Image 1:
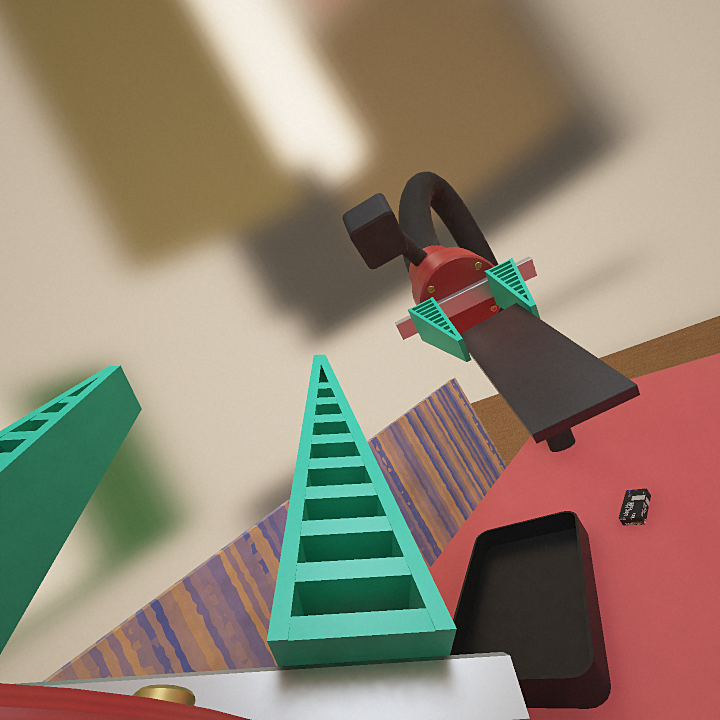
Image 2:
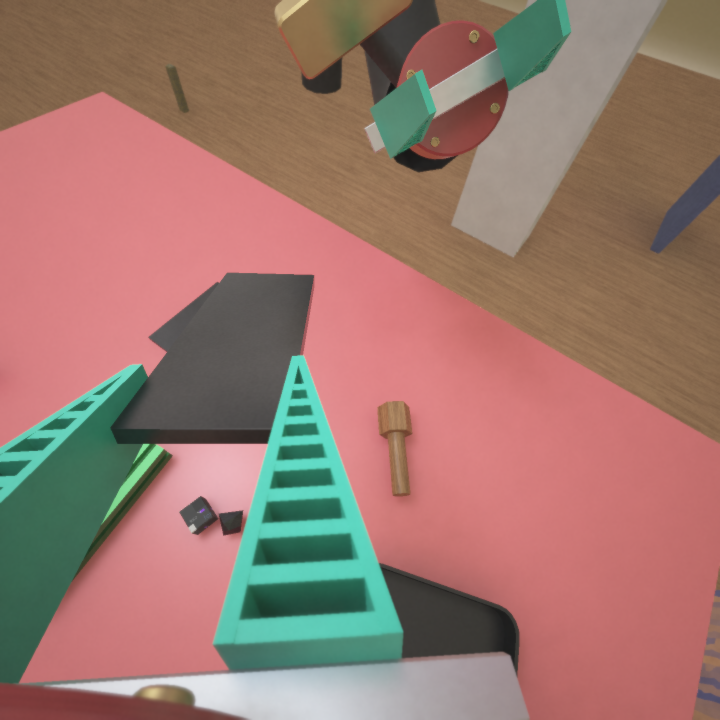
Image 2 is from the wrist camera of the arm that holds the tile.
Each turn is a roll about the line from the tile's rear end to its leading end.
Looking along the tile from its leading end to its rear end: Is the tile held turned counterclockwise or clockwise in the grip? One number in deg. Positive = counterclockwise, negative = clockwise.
5

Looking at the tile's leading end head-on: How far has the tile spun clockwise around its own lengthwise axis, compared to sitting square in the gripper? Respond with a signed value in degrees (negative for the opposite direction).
-5

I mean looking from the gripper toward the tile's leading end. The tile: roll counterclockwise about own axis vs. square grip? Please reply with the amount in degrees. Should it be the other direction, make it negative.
-5
